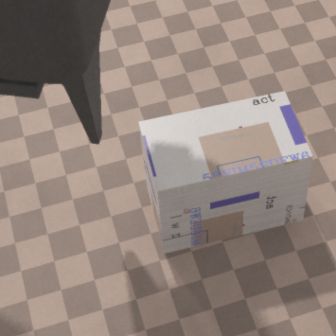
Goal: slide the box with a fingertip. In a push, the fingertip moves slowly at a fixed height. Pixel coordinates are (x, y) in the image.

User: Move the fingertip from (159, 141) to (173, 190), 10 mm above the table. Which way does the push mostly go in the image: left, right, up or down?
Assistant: down

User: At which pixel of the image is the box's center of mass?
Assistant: (224, 173)

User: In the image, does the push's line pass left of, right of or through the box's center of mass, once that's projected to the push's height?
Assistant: Left of it

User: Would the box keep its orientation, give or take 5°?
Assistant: No
